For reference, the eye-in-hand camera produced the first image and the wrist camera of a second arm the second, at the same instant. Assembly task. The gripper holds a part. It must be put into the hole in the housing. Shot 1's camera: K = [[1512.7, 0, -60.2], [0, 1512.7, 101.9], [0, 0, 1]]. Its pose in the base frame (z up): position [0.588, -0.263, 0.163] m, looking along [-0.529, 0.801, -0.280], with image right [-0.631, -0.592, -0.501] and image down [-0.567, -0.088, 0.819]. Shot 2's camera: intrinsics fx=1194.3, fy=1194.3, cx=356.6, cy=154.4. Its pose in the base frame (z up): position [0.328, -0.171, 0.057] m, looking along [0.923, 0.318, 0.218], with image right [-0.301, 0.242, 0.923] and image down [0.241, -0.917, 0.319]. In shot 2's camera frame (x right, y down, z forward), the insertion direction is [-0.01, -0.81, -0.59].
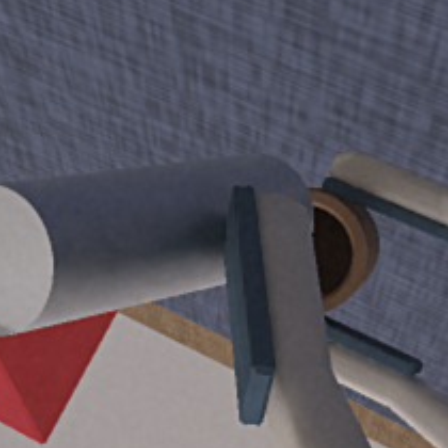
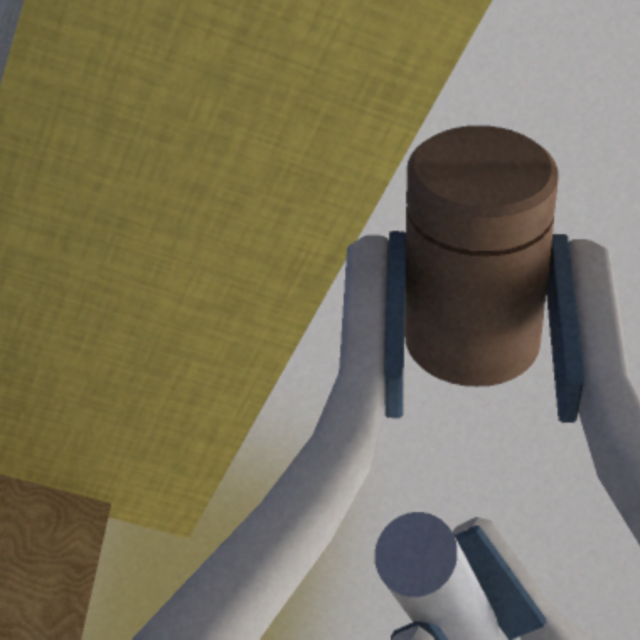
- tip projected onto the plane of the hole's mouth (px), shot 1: (307, 203)
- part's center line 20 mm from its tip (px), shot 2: (441, 595)
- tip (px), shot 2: (415, 553)
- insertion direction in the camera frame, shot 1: [0.34, 0.04, 0.94]
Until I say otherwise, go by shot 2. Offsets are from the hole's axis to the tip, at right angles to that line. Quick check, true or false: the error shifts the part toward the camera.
False
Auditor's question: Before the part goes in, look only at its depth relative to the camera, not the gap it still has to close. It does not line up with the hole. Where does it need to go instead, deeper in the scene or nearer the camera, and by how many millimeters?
Nearer the camera, 1.6 mm
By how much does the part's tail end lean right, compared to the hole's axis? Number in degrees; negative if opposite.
11
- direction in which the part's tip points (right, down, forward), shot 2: [-0.23, -0.57, -0.79]
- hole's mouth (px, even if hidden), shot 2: (472, 336)
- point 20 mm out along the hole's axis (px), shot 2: (465, 454)
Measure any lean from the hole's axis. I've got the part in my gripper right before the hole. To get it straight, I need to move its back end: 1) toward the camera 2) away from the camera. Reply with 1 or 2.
1
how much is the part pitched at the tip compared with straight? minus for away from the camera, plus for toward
+19°
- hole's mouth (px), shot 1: (302, 252)
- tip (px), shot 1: (258, 213)
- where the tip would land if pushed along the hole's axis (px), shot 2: (421, 323)
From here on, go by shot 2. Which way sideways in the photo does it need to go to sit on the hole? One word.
right
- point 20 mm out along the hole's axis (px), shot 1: (282, 262)
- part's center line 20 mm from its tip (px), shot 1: (141, 233)
